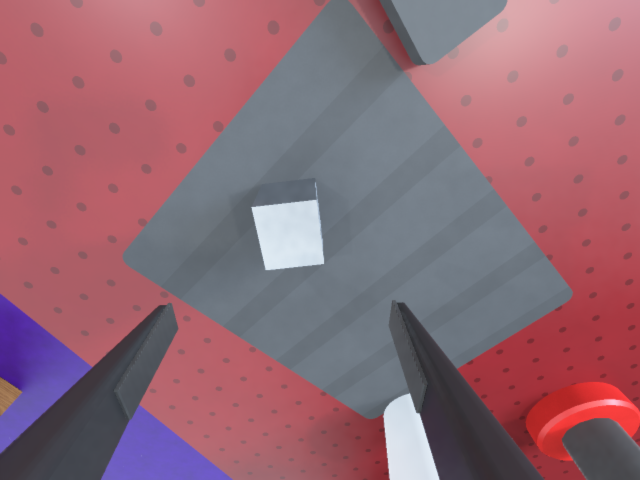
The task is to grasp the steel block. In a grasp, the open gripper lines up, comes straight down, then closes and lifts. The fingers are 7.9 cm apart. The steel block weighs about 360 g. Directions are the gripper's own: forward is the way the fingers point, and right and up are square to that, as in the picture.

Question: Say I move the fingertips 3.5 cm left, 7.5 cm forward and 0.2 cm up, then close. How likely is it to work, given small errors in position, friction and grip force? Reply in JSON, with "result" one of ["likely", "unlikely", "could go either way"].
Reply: {"result": "unlikely"}

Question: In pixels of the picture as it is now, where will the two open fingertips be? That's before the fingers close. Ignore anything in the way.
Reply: (162, 224) and (301, 223)

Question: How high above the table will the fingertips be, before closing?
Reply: 1.8 cm

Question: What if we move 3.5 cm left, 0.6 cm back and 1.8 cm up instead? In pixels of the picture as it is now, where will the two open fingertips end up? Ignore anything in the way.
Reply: (46, 286) and (293, 284)
